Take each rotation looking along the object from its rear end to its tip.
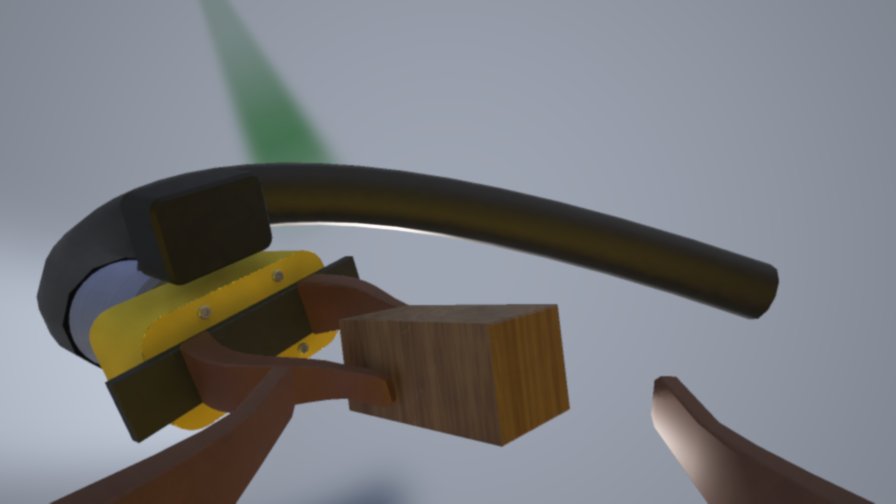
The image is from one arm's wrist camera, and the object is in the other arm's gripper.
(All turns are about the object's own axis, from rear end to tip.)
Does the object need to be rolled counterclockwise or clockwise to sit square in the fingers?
clockwise
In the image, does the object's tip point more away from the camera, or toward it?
toward
